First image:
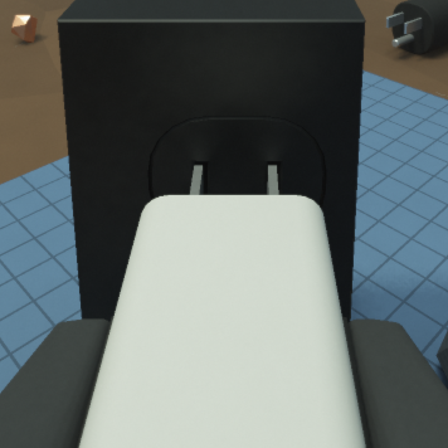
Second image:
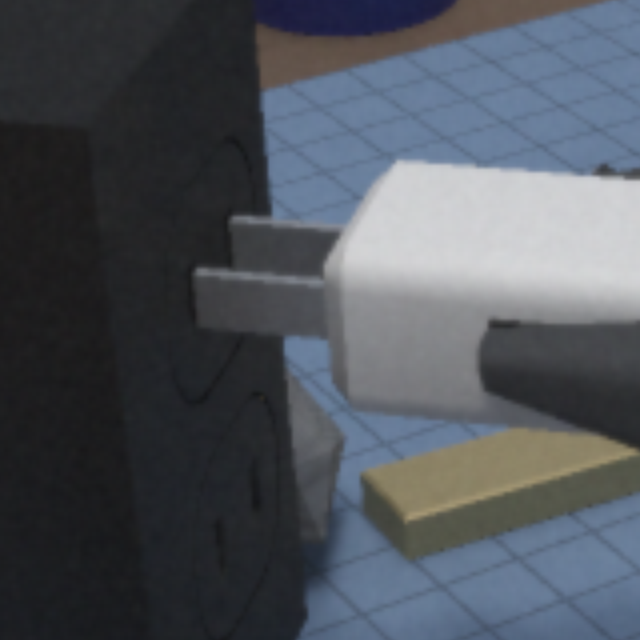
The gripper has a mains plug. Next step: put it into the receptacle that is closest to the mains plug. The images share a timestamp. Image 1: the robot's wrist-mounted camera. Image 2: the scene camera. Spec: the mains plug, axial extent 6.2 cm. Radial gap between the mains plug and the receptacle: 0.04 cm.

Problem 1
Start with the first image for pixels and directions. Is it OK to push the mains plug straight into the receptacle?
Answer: Yes. It's lined up and straight, so guide it straight in.
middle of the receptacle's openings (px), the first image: [237, 180]
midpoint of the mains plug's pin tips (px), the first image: [235, 180]
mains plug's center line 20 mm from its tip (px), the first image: [232, 262]
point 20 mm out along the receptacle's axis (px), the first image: [234, 263]
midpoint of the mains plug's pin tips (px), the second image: [213, 270]
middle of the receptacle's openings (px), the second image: [213, 271]
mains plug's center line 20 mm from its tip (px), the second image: [391, 286]
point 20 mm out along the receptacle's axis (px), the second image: [391, 287]
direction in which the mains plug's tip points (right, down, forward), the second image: [-0.98, -0.11, 0.17]
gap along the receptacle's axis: 0.2 mm
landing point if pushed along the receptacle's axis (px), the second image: [212, 270]
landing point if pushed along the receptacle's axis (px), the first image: [235, 179]
